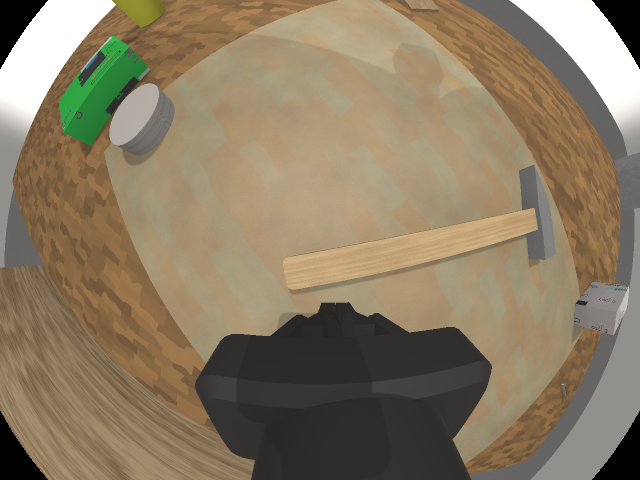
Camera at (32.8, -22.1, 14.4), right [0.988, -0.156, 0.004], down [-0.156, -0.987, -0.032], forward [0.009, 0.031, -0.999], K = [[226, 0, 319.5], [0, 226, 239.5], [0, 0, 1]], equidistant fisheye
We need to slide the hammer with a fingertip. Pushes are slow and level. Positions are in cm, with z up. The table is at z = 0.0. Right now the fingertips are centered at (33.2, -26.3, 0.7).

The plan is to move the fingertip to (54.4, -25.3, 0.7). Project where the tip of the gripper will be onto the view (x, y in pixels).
(547, 242)

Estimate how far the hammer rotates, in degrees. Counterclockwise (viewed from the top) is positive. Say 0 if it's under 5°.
41

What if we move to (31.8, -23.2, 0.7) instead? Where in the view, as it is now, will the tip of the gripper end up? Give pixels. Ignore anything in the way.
(306, 268)

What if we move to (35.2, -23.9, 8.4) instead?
(412, 298)

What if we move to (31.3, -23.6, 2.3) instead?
(295, 279)
